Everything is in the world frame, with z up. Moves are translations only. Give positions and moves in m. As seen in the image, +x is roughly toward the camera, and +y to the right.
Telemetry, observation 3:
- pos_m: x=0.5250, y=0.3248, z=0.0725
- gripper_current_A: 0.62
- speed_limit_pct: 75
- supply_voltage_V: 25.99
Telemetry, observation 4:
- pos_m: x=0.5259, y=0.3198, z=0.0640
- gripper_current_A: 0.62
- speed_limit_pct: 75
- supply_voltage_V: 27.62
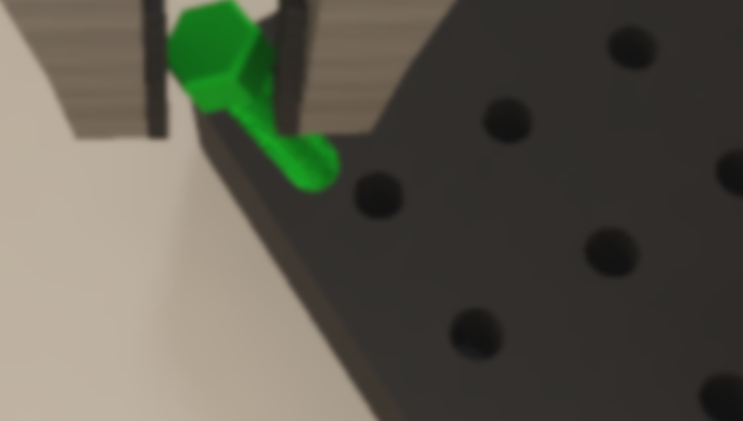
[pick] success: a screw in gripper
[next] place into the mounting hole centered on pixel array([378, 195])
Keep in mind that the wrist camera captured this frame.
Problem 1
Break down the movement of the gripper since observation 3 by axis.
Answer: x=0.0009, y=-0.0050, z=-0.0085
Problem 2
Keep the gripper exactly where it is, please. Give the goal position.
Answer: x=0.5259, y=0.3198, z=0.0640
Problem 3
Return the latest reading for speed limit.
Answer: 75%
